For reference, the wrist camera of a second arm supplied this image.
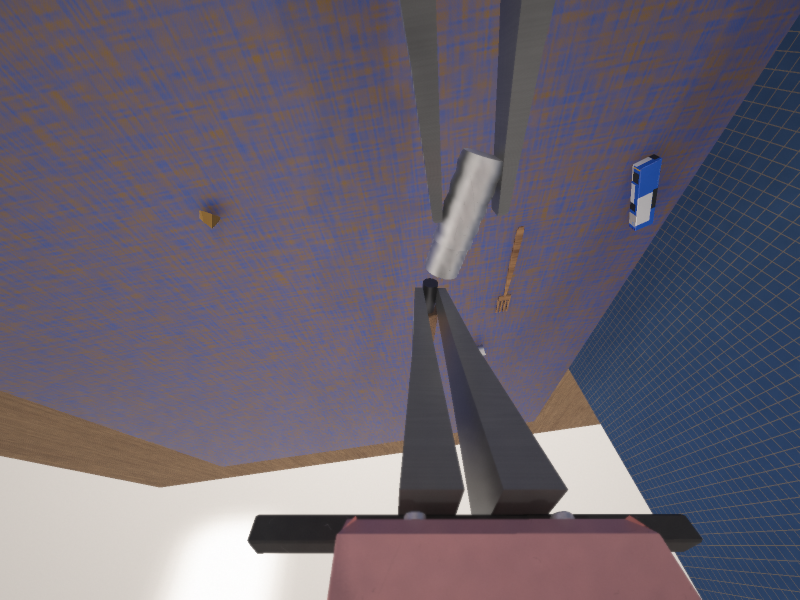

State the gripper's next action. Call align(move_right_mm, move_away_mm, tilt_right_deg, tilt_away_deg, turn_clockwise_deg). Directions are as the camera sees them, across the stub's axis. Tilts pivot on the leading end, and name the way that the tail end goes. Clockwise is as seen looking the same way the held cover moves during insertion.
align(-5.2, 2.6, -11, -6, 0)
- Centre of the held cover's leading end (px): (441, 269)
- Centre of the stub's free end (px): (430, 282)
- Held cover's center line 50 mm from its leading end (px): (474, 181)
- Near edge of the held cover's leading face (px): (440, 278)
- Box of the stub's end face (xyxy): [422, 278, 438, 287]
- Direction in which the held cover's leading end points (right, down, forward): [-0.23, 0.77, 0.59]
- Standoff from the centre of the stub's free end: 1.23 cm
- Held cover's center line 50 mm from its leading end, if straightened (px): (454, 180)
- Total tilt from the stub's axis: 12.4°
